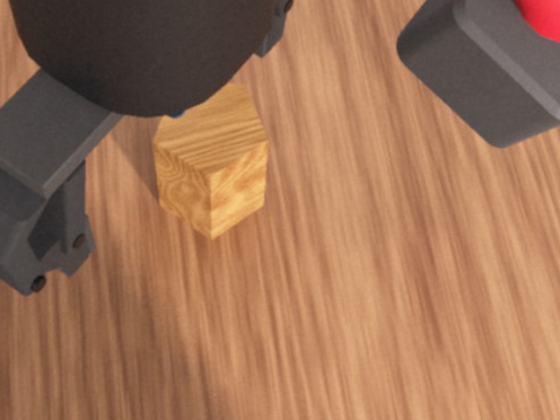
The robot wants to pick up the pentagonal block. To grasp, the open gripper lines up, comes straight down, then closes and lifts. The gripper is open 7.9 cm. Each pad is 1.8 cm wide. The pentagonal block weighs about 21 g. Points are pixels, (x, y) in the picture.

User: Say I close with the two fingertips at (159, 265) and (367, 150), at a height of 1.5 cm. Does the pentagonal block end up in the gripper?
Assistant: No
